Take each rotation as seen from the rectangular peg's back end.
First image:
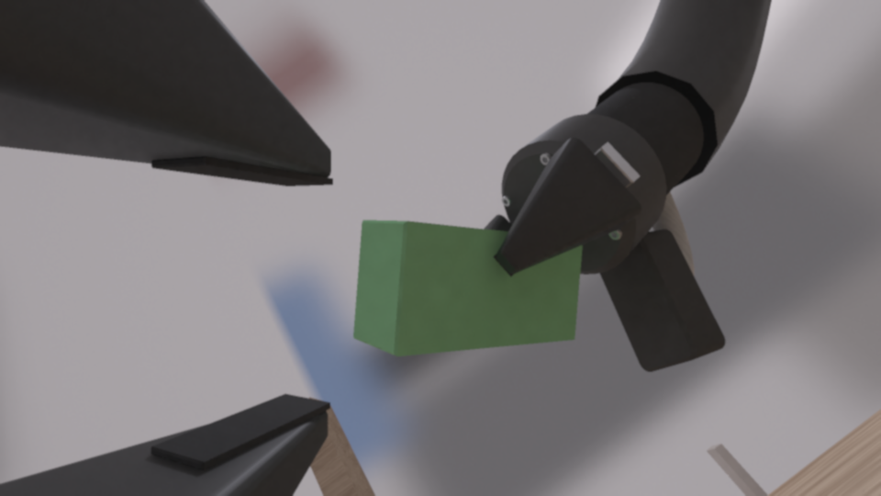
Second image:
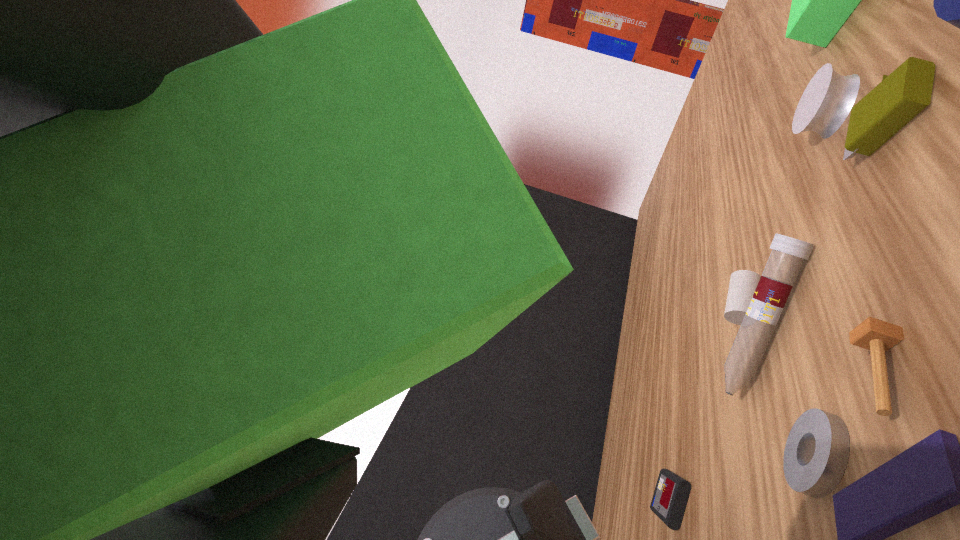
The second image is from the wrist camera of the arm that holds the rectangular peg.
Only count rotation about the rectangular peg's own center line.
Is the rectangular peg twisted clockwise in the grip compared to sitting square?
no

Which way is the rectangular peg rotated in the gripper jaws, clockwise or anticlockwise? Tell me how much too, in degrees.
anticlockwise, 28.4°

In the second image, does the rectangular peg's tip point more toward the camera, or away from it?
away
